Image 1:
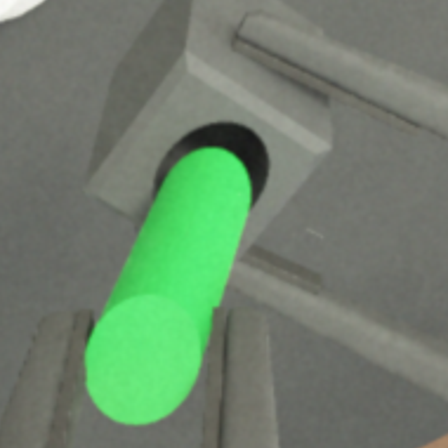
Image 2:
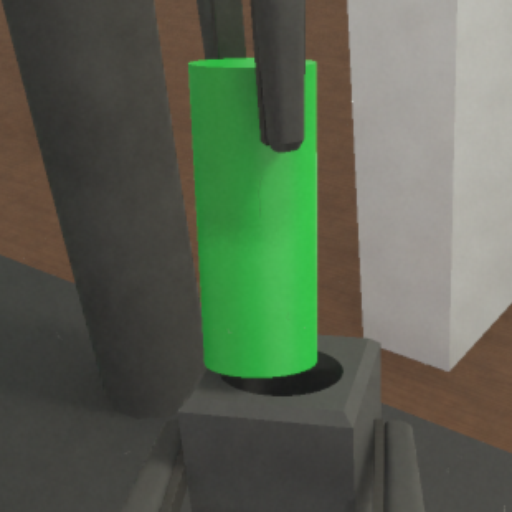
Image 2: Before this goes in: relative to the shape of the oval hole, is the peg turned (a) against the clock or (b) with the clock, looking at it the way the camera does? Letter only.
a
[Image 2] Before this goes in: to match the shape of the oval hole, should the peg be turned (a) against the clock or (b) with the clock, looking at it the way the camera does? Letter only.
b
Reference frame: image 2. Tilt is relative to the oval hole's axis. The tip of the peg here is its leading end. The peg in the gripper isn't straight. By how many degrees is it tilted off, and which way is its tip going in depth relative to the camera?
7°, tip toward the camera
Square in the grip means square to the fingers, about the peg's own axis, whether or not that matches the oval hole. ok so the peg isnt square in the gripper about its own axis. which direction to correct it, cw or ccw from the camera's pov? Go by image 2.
ccw
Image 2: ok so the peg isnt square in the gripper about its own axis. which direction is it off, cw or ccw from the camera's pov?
cw
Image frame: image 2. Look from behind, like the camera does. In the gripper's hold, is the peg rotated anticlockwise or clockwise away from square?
It's rotated clockwise by 23 degrees.
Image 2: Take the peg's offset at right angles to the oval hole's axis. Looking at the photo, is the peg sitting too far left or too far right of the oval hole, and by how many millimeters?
Too far left, 3.4 mm
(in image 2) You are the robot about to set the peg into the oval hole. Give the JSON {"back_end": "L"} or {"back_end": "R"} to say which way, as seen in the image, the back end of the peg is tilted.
{"back_end": "R"}
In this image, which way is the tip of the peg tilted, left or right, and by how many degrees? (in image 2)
Left, 3 degrees
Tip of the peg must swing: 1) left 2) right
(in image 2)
2
